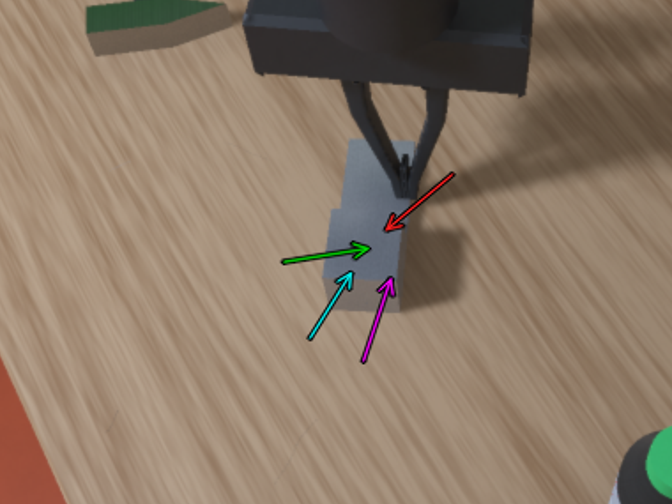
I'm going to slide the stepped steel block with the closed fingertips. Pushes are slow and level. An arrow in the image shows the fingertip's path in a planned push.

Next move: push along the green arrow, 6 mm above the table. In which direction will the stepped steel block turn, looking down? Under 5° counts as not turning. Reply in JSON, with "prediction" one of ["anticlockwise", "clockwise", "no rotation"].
{"prediction": "no rotation"}
